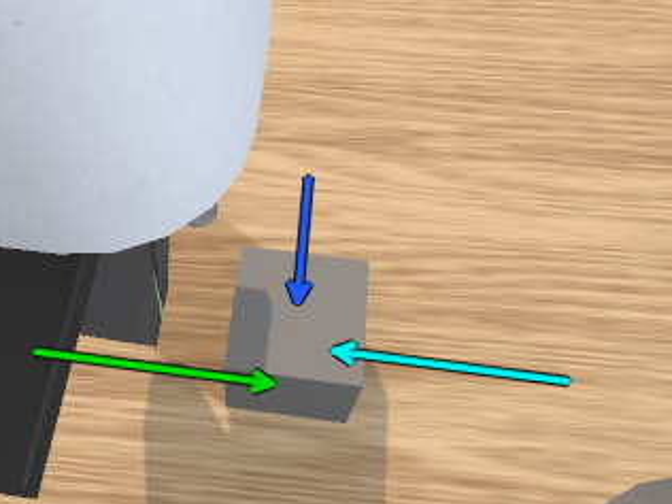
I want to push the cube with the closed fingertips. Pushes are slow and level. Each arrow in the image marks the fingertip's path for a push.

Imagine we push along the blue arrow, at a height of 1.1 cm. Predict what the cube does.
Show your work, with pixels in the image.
The push goes from [308, 177] to [297, 301].
In the image, it goes mostly down.
The center of mass is at [294, 336].
The push's line passes through the center of mass.
Pushing down, through the center of mass, slides it with almost no turn.
Answer: It slides along with almost no turn.
